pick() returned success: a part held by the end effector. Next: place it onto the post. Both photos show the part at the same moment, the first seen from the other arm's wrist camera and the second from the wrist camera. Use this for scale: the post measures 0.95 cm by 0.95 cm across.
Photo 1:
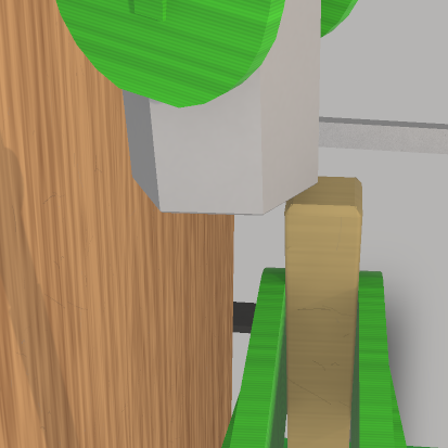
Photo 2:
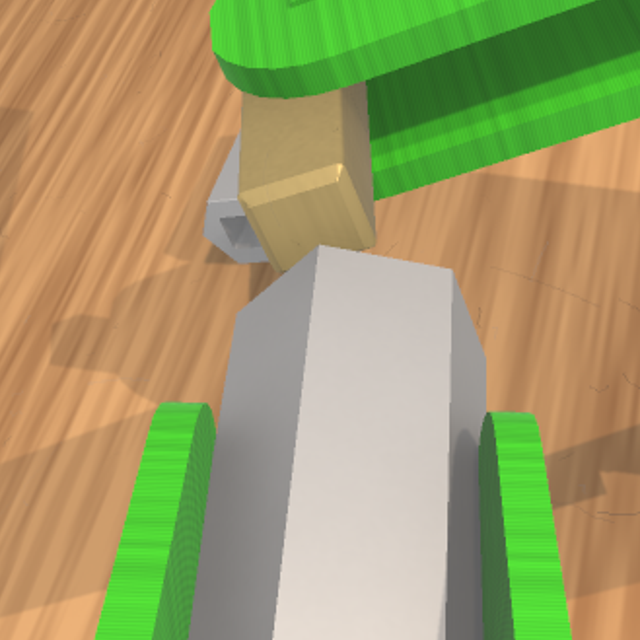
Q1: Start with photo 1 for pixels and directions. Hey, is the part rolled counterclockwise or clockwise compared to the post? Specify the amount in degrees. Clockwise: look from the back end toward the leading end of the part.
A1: 0 degrees

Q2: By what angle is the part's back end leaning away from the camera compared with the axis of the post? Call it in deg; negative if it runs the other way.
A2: 6

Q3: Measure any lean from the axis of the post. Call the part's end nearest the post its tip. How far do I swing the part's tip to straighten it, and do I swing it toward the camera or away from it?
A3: 6°, away from the camera

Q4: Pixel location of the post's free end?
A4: (324, 190)

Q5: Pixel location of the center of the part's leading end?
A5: (224, 181)

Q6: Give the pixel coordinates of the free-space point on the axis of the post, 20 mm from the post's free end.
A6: (328, 27)

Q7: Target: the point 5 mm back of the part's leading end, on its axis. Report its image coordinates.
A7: (223, 143)

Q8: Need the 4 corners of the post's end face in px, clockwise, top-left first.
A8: (295, 174), (356, 176), (356, 206), (290, 204)

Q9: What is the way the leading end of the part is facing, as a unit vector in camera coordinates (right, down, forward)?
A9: [-0.02, 0.87, 0.49]

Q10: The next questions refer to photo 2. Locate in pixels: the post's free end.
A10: (308, 228)

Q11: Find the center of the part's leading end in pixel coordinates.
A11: (362, 333)

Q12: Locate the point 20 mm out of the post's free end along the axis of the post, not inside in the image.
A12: (310, 402)

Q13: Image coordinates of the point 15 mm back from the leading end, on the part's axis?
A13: (352, 464)

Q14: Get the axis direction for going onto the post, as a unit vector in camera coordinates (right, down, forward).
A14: [-0.02, -0.75, 0.66]

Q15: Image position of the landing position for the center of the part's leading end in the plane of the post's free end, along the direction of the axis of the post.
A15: (362, 325)

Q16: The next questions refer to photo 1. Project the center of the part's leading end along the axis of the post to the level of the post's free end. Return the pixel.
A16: (225, 189)

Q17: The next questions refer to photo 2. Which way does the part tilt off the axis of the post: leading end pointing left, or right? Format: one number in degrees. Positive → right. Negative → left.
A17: 5

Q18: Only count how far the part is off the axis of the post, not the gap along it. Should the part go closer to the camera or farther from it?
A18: Closer

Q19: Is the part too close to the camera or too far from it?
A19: Too far
